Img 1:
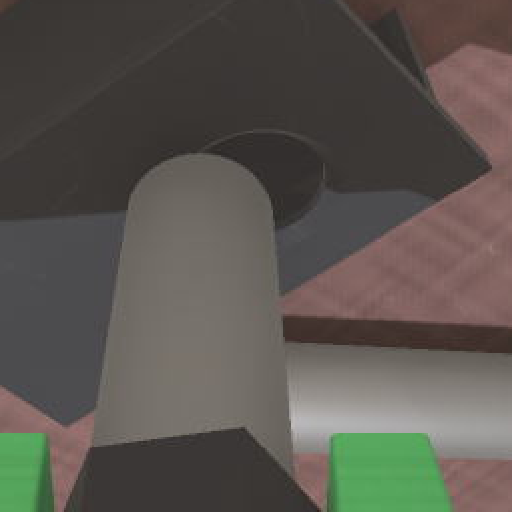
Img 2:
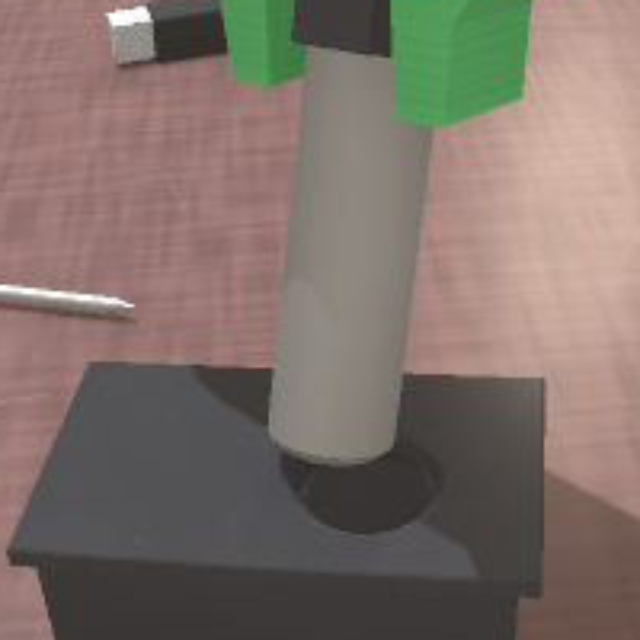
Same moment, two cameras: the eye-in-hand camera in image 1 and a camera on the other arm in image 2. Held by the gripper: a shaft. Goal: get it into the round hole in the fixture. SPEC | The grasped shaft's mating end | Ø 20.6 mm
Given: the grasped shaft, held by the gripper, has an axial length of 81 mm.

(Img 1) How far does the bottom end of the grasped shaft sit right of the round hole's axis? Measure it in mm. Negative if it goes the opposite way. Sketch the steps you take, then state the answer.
Tip at [199, 214], round hole at [256, 194]
Gap along the axis ≈ 3.0 mm
Pushed straight in, it lands at [197, 199]
Its miss has a component of 58.3 px left
Scale that way ≈ 6.95 px/mm
Offset = 58.3 / 6.95 = 8.4 mm
Answer: -8.4

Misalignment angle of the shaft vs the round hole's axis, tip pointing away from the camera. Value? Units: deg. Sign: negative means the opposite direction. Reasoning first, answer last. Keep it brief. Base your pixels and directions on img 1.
If it were straight, the shaft would be seen about 46° from end-on
It's seen about 27° from end-on
Its back end leans 46 - 27 = 19° closer to the camera, so its tip points farther from the camera
Answer: +19

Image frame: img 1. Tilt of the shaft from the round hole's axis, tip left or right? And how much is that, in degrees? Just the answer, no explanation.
Right, 4°

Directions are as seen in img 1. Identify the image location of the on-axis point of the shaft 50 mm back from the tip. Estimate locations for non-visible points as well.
[191, 443]

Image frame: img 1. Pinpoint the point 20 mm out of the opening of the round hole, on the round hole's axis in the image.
[277, 304]

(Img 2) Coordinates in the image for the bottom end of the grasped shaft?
[329, 445]

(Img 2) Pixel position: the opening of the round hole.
[367, 482]

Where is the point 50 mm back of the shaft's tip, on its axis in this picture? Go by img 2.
[364, 142]

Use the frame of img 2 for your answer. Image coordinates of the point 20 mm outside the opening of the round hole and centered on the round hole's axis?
[363, 382]

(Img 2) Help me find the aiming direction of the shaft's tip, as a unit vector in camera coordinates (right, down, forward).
[-0.11, 0.96, 0.27]

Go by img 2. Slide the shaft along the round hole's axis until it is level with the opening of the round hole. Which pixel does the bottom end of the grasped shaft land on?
[330, 459]
